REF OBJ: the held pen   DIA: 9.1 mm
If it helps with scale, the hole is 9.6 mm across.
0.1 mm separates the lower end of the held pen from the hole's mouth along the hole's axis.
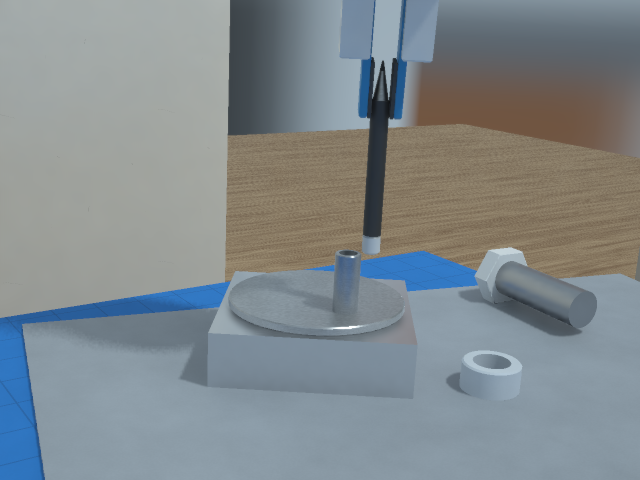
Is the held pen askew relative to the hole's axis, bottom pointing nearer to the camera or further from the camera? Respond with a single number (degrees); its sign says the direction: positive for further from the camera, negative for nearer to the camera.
0.0

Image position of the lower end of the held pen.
[370, 252]

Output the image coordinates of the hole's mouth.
[348, 253]

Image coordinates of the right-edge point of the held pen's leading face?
[377, 253]

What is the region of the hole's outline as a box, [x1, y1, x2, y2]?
[339, 250, 357, 255]

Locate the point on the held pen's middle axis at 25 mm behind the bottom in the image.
[373, 204]

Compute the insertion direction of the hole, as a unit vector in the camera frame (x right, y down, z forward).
[-0.05, 0.96, 0.26]

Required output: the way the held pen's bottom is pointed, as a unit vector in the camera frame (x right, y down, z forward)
[-0.05, 0.96, 0.26]

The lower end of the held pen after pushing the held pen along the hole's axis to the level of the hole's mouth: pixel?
[370, 253]
